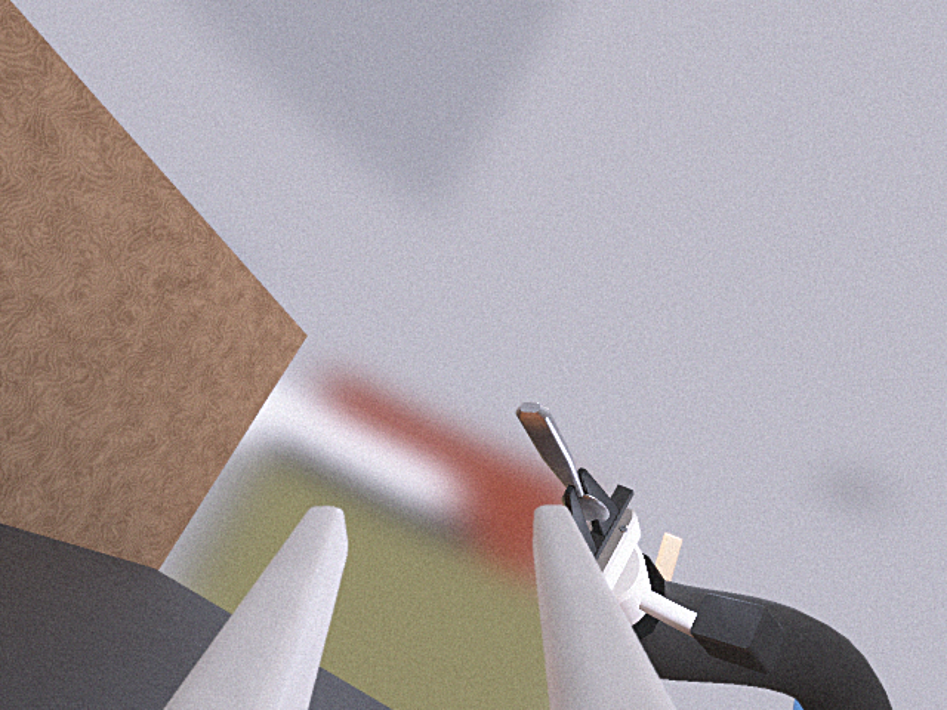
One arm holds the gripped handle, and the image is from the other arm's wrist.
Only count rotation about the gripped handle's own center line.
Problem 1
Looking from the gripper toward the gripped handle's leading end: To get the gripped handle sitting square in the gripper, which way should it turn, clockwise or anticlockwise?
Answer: Anticlockwise

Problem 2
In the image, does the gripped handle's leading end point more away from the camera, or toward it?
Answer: Toward

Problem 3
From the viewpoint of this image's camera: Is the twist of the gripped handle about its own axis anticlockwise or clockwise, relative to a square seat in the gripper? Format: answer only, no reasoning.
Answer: Anticlockwise

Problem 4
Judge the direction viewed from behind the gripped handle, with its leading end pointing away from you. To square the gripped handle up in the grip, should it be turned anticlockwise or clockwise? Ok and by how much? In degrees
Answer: Anticlockwise, 16°
